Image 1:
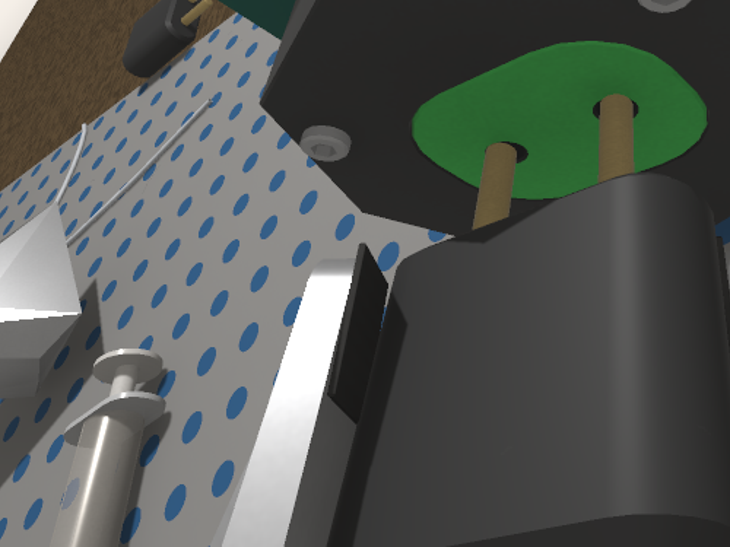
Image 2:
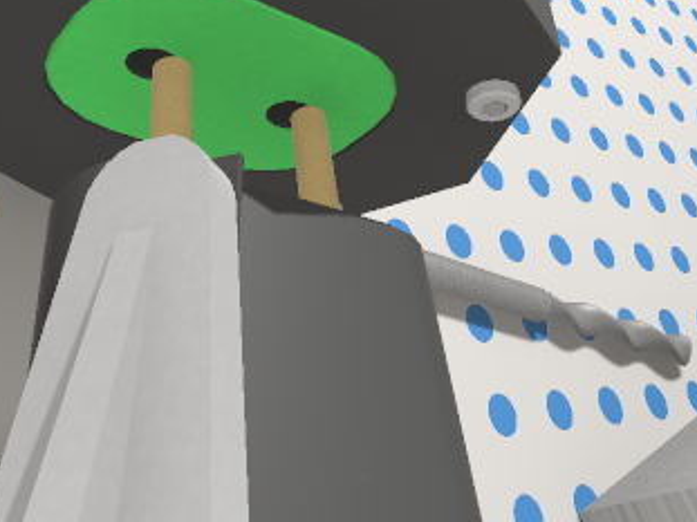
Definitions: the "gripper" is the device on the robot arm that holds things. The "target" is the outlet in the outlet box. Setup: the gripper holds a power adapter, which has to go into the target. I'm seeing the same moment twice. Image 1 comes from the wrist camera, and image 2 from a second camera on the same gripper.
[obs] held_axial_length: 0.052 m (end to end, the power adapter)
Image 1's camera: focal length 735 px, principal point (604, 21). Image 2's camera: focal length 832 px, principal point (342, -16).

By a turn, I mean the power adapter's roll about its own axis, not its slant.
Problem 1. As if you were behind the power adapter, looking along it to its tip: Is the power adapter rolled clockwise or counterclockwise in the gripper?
counterclockwise

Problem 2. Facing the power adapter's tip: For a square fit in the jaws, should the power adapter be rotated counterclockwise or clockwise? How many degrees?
counterclockwise, 32 deg

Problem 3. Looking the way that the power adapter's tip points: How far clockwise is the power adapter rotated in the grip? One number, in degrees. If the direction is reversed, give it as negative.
-32
